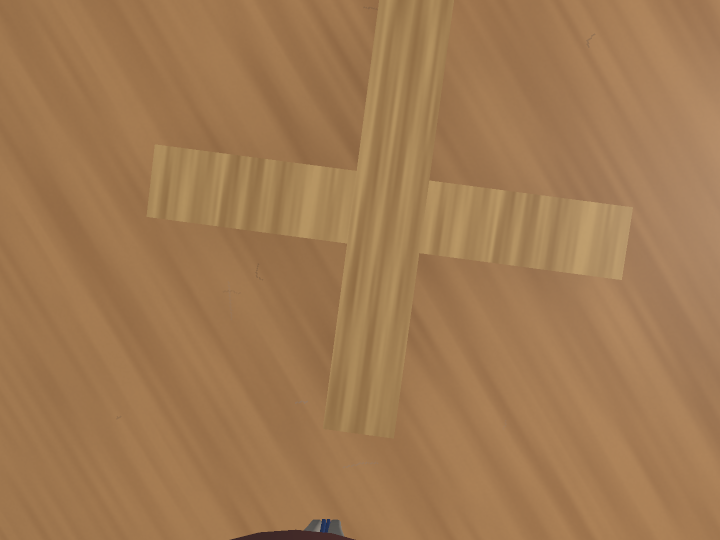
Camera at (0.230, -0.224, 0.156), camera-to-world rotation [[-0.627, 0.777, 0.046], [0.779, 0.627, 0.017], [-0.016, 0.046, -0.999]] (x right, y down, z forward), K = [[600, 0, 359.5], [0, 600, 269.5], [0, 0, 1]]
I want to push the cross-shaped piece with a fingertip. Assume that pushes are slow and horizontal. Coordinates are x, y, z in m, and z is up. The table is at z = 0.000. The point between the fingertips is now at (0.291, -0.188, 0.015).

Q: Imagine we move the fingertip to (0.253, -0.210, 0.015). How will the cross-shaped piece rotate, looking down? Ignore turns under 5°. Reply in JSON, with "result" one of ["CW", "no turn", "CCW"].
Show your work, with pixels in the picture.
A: The push goes from (326, 530) to (357, 353).
In the picture, it goes mostly up.
The center of mass is at (386, 214).
The push's line passes through the center of mass.
Pushing up, through the center of mass, slides it with almost no turn.
Answer: {"result": "no turn"}
